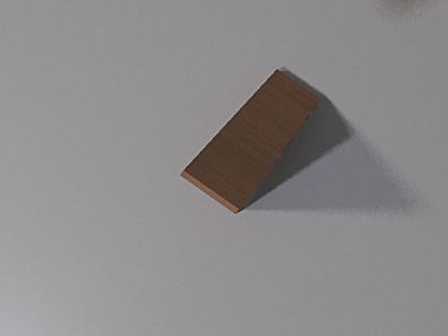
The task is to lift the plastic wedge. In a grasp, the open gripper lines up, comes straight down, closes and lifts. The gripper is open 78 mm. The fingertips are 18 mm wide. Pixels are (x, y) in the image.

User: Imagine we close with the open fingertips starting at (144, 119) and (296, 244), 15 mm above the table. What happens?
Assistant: It's held firmly, and lifts cleanly.
